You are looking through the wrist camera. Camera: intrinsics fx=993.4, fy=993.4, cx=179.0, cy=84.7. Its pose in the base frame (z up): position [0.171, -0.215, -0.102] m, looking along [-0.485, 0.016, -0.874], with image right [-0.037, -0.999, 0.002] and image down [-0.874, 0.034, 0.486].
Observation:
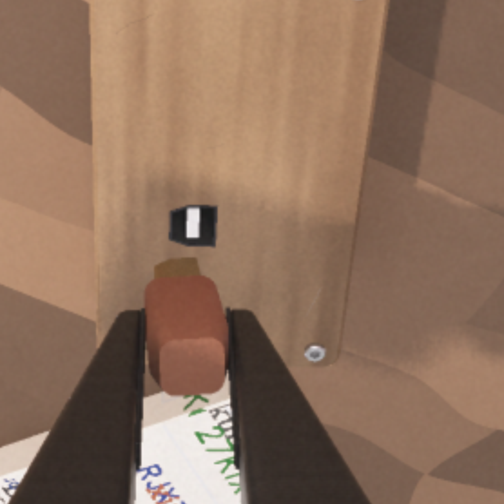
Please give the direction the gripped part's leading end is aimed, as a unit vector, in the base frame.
[-0.32, 0.08, -0.94]

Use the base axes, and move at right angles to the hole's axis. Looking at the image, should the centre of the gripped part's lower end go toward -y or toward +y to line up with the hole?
-y

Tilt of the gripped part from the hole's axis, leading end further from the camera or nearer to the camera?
Further

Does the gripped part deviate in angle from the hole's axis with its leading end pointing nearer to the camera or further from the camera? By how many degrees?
Further, 19°

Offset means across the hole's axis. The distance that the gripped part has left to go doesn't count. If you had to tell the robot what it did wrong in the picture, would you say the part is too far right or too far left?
I'd say it's too far left.

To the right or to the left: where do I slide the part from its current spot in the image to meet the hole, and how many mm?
To the right, 3.2 mm

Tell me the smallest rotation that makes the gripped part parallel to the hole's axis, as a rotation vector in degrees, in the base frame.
[-5, -19, 0]

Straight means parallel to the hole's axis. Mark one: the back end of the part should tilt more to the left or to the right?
left

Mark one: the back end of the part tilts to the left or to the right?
right

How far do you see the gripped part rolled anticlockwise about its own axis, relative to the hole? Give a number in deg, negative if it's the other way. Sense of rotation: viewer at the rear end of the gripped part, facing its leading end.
2

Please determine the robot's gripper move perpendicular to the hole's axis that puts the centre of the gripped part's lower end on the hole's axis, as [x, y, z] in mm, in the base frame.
[0.0, -3.2, 0.0]

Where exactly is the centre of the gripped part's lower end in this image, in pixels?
[175, 279]

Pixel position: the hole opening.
[193, 226]

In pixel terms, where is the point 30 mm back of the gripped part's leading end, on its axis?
[190, 357]

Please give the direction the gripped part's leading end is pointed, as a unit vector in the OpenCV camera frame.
[-0.07, -0.17, 0.98]

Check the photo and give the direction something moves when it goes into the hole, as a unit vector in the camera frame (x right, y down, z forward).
[0.00, -0.49, 0.87]

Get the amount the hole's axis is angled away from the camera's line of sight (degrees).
37°

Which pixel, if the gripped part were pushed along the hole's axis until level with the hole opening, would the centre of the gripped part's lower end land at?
[175, 226]

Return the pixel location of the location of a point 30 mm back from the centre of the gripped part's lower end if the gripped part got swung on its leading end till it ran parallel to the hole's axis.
[175, 415]
